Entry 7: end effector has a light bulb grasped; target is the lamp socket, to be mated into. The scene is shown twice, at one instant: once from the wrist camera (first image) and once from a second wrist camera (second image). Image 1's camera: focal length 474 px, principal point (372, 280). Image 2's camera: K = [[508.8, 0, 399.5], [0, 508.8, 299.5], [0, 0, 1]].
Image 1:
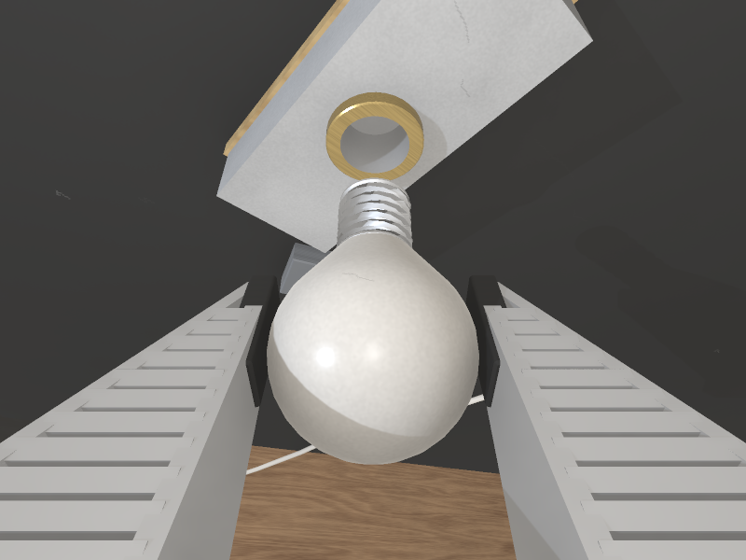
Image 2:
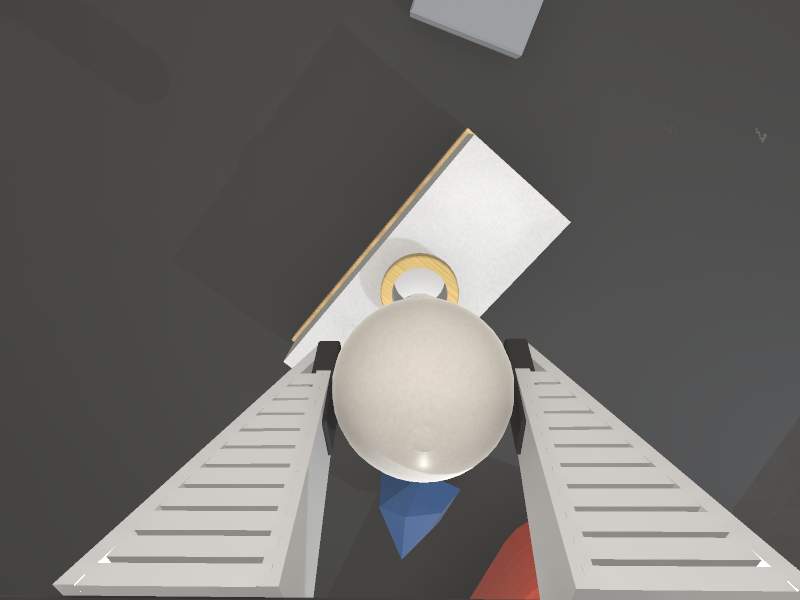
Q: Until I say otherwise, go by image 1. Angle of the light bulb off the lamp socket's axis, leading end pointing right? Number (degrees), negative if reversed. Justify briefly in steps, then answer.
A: Leading end at (374, 203)
50 mm back along its center line: (372, 409)
If it were straight, that would be at (374, 409)
The difference has a component of 2.3 px left
At about 5.79 px/mm, that's 2.3 / 5.79 = 0.4 mm
Its rear end leans asin(0.4 / 50) = 0° that way
Answer: 0
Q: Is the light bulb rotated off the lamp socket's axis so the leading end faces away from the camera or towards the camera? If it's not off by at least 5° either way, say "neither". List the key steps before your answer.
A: If it were straight, the light bulb would be seen about 45° from end-on
It's seen about 45° from end-on
Its rear end leans 45 - 45 = 0°
Answer: neither
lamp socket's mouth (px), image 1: (374, 146)
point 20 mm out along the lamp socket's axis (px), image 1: (374, 200)
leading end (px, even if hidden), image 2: (419, 320)
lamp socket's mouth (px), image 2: (419, 294)
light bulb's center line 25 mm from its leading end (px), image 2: (421, 357)
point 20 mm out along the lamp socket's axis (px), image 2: (420, 316)
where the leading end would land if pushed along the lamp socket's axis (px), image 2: (419, 296)
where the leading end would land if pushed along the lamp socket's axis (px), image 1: (374, 144)
